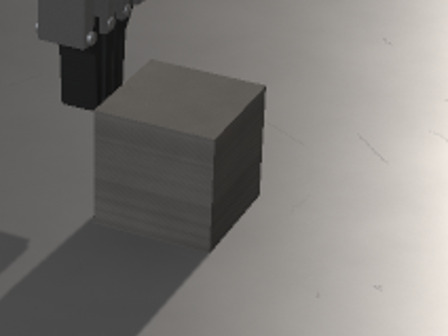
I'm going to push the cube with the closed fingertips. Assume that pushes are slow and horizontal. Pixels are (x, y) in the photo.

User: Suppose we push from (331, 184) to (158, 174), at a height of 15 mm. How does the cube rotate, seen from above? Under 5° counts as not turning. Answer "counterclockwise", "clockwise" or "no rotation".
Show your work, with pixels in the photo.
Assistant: In the photo, it goes mostly left.
The center of mass is at (179, 154). Projected to the push's height, it's at (178, 173).
The push's line passes through the center of mass.
Pushing left, through the center of mass, slides it with almost no turn.
Answer: no rotation
